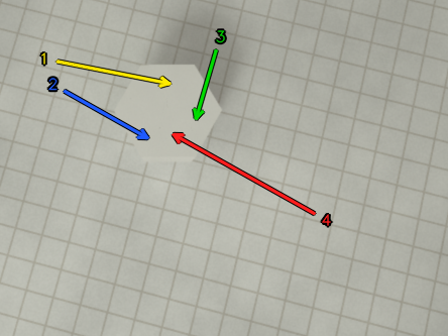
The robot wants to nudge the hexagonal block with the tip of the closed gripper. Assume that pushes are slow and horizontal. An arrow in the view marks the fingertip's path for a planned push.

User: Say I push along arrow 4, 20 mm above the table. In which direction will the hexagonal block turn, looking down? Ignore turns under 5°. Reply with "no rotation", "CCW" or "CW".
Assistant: CW
